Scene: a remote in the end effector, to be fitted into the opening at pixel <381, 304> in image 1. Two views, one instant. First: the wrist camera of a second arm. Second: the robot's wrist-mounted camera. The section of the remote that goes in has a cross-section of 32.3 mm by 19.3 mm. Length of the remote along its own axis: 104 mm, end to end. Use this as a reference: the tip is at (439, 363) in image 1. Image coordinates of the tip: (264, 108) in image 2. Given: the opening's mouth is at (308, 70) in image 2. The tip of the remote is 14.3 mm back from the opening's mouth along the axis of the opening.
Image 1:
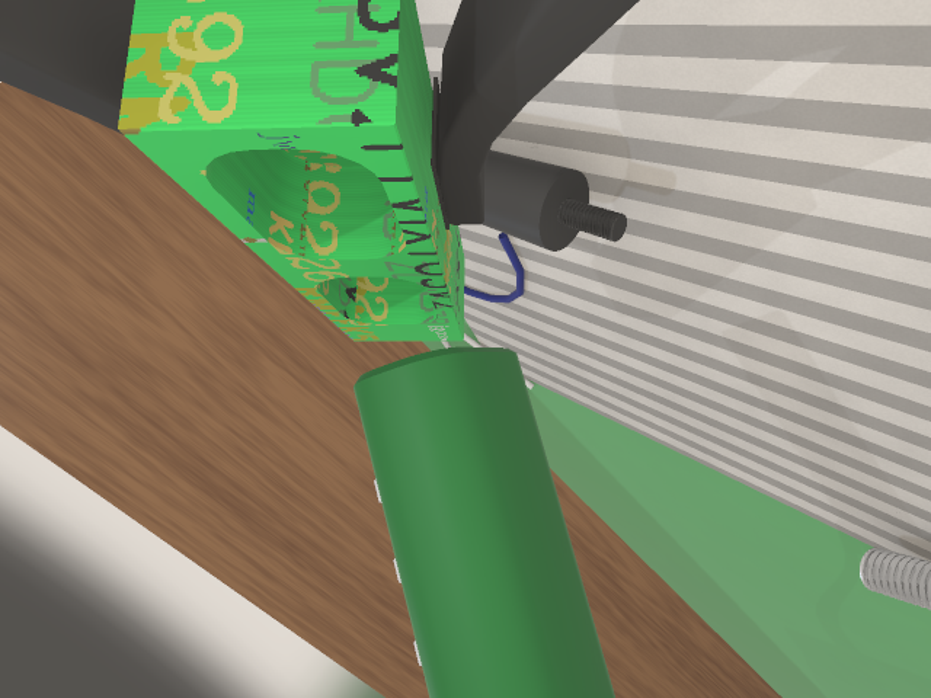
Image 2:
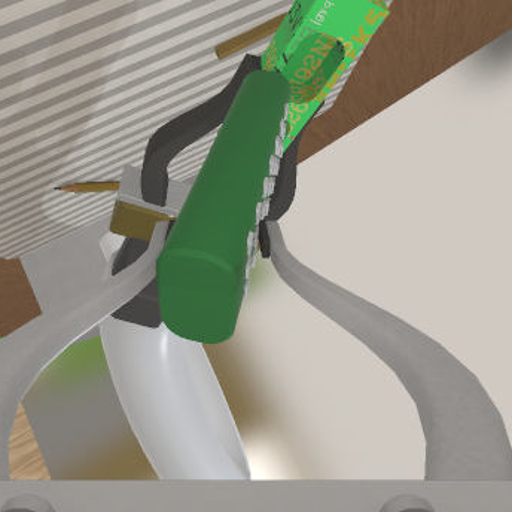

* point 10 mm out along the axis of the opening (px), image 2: (311, 84)
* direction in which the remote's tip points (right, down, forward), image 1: [-0.26, -0.95, 0.14]
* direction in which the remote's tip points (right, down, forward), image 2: [0.23, -0.61, 0.75]

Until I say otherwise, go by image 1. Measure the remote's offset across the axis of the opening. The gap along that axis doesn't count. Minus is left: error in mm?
10.4 mm

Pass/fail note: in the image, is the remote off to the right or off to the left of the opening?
Off to the right

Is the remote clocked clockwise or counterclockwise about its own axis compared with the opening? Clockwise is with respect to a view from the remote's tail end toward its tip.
counterclockwise

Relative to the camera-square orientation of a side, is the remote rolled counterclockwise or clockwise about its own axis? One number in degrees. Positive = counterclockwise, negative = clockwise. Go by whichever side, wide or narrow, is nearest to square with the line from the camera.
29

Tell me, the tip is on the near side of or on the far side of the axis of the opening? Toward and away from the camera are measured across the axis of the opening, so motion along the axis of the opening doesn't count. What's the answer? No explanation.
near side

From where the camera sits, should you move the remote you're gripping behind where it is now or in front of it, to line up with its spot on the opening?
Behind

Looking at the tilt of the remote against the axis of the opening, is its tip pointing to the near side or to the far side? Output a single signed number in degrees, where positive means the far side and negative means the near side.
-2
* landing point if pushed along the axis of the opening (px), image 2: (263, 87)
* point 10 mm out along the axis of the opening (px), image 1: (379, 355)
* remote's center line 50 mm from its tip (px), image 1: (523, 678)

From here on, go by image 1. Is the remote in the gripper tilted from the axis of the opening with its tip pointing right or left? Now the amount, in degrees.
left, 16°
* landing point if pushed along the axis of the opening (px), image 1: (441, 279)

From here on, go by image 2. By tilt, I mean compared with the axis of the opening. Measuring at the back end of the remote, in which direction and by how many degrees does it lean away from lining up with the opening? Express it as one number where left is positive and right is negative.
+10°
